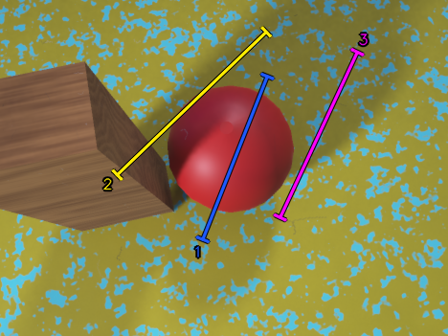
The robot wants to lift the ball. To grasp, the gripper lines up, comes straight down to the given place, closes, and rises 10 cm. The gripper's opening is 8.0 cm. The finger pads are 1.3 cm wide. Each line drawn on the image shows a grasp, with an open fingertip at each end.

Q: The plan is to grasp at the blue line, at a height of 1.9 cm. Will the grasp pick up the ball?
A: Yes.
